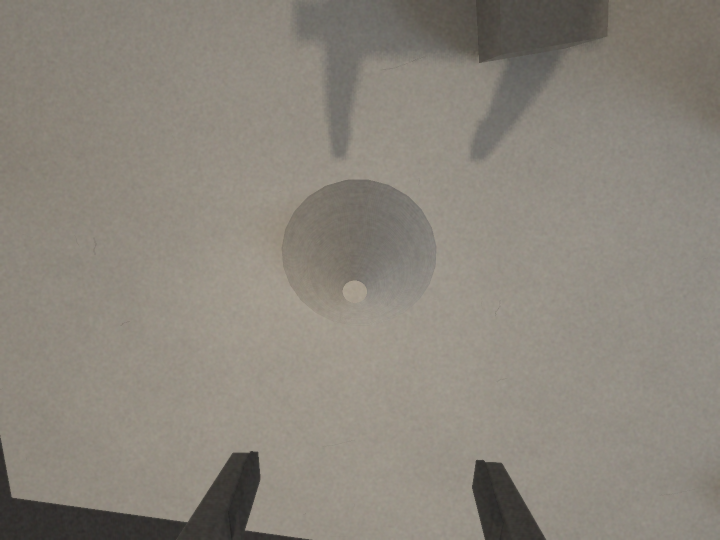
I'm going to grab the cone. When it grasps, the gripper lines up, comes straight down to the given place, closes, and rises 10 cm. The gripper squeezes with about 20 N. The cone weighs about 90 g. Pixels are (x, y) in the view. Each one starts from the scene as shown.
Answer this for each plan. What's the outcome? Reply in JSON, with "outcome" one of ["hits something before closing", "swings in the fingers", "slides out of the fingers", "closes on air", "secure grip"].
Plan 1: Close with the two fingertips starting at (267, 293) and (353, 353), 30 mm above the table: {"outcome": "closes on air"}
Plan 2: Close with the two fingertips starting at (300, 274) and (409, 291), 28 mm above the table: {"outcome": "slides out of the fingers"}
